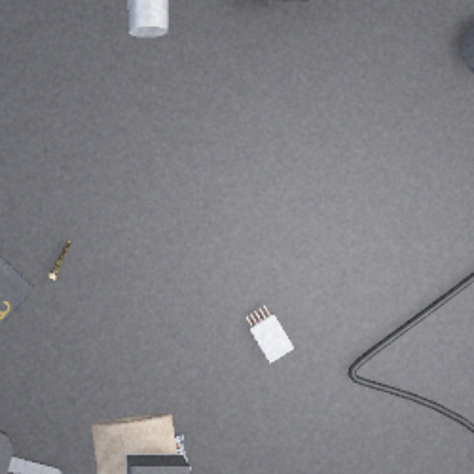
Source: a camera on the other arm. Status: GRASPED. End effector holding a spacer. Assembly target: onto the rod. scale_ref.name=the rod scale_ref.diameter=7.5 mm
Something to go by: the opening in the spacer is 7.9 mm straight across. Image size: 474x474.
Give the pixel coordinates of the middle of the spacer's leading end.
(130, 418)
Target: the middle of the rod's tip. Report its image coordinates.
(148, 31)
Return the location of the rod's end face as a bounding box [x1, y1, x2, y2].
[128, 26, 168, 37]
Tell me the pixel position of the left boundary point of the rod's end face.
(128, 32)
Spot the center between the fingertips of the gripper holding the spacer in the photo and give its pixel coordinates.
(147, 443)
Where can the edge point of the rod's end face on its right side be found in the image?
(168, 31)
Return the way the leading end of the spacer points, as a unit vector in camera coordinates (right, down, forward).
[-0.14, -0.95, 0.26]
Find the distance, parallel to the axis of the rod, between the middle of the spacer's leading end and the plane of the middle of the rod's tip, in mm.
71.0 mm
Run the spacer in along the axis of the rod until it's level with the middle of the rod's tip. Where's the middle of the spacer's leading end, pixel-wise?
(125, 31)
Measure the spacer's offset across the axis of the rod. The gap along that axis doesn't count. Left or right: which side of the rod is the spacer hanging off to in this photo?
left
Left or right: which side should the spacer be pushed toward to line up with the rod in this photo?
right
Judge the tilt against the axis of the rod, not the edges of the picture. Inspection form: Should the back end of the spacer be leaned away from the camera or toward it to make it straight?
The back end should be leaned 6.0° away from the camera.
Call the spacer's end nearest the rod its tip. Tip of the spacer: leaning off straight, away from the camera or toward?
Away
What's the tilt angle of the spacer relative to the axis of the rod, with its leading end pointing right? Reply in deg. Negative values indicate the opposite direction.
-8.5
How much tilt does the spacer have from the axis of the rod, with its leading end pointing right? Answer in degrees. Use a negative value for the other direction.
-8.5
